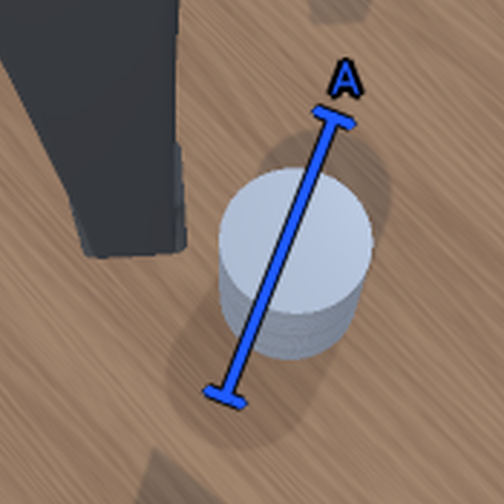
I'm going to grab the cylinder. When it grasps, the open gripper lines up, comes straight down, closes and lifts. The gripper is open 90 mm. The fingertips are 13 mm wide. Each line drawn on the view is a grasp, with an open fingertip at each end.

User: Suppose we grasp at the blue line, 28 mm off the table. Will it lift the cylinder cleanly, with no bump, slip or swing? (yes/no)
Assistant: yes
